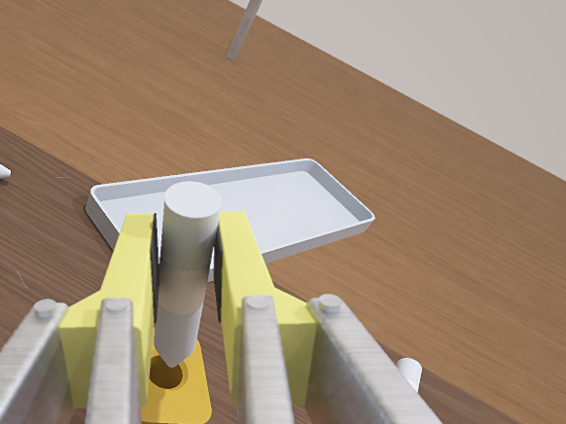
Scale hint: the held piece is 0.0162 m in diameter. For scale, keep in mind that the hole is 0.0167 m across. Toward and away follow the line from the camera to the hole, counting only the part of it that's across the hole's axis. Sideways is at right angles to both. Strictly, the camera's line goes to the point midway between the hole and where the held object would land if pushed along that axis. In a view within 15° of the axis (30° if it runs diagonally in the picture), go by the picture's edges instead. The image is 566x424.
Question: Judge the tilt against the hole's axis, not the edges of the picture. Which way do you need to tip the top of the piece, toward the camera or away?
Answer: away
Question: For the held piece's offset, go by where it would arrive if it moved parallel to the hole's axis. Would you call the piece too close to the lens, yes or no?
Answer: Yes
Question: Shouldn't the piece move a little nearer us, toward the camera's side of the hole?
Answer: No
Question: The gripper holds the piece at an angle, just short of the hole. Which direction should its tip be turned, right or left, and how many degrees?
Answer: Left, 13 degrees
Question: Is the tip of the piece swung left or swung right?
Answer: It's swung right.
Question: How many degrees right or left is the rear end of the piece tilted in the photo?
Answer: 13° left.
